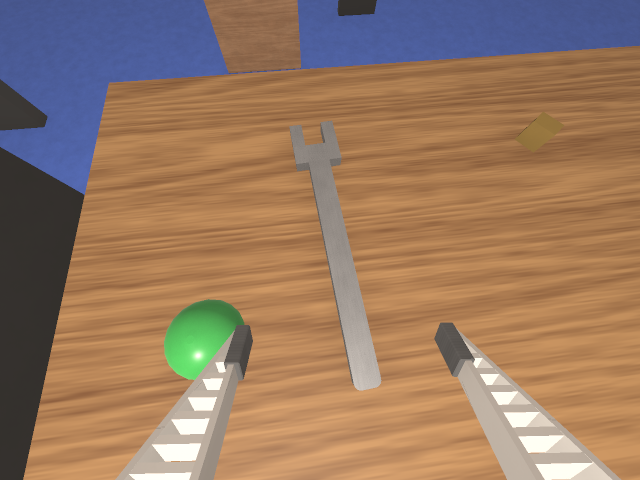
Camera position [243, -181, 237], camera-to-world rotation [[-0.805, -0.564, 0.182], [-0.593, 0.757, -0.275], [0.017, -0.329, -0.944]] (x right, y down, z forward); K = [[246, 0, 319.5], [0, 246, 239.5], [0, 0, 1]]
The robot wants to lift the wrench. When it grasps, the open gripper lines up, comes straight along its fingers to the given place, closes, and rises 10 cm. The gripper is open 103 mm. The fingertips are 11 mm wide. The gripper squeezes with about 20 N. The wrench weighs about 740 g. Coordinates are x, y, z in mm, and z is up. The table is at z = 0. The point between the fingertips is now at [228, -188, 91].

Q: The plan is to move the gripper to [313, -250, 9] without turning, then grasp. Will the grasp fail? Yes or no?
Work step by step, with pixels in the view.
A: Open fingertips: [249, 223] and [351, 223]
Their height above the table: 9 mm
Way in: clear.
The fingers overlap it by 14 mm from their tips.
Width at the pads: 22 mm
Once gripped, the pads press on it head-on.
Weight: about 740 g
Center of mass: [331, 222]
The pads can hold that.
Answer: No

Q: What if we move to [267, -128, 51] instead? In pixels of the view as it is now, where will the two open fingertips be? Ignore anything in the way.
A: [161, 372] and [315, 369]

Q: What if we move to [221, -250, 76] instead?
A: [325, 259] and [475, 258]
